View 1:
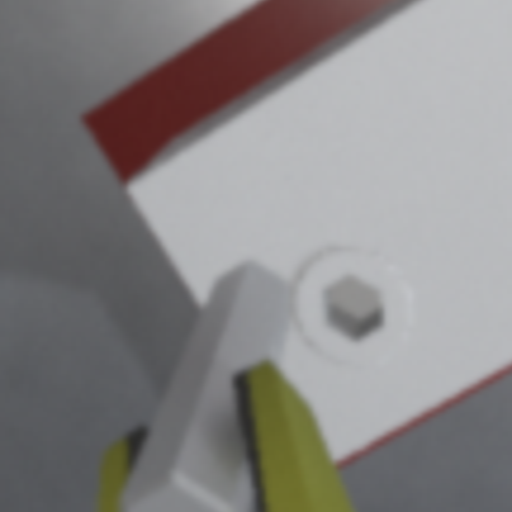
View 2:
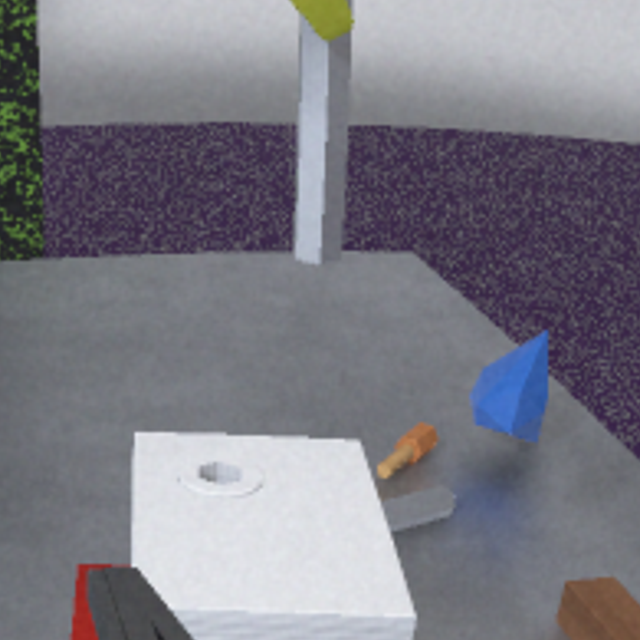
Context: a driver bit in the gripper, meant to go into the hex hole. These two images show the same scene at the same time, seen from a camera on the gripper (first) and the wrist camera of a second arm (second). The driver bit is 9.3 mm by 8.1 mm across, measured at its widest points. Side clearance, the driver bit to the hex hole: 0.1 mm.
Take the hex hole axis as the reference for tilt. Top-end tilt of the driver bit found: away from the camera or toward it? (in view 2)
The top end is tilted 2° toward the camera.
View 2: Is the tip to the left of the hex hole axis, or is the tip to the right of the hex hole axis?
Right
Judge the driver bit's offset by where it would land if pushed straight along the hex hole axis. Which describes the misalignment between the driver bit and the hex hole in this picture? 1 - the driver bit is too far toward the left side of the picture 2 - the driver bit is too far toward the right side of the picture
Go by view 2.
2
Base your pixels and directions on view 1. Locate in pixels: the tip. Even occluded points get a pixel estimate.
(253, 298)
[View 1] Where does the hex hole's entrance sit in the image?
(352, 308)
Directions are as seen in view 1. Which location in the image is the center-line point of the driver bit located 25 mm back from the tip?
(230, 371)
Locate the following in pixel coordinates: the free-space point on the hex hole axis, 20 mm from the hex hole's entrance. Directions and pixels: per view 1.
(343, 352)
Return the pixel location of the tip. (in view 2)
(316, 257)
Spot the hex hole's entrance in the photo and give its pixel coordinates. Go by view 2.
(220, 473)
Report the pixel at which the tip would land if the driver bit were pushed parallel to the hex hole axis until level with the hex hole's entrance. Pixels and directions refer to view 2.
(298, 476)
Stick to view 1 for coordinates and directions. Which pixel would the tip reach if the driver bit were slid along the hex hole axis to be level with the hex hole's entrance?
(292, 212)
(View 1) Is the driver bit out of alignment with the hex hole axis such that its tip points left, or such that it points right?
Left
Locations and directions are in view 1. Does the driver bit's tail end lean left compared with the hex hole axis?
No
